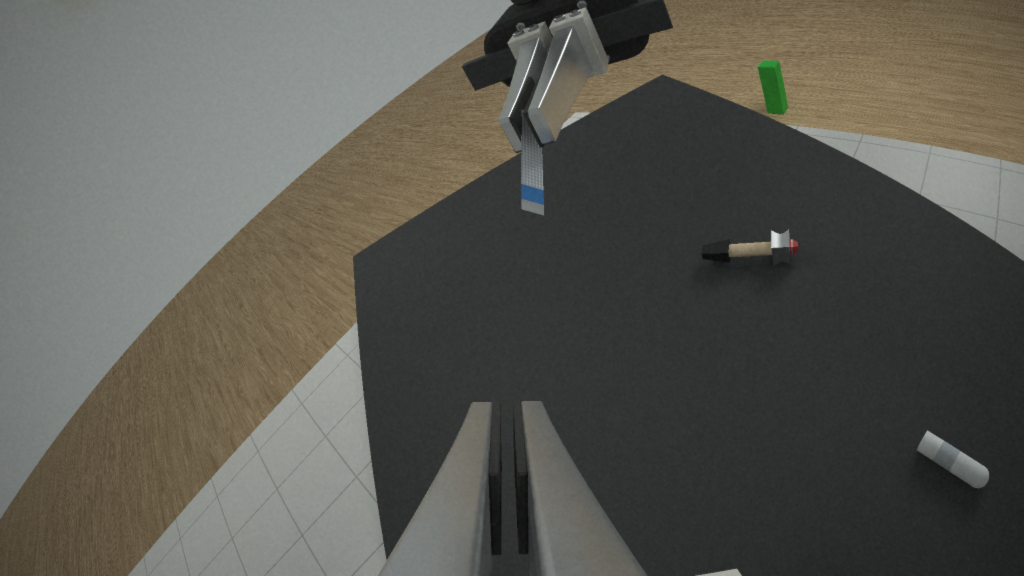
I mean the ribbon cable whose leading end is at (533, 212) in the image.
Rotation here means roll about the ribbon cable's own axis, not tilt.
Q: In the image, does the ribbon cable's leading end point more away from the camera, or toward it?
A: toward

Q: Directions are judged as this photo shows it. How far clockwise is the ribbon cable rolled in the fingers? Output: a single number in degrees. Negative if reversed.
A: -30
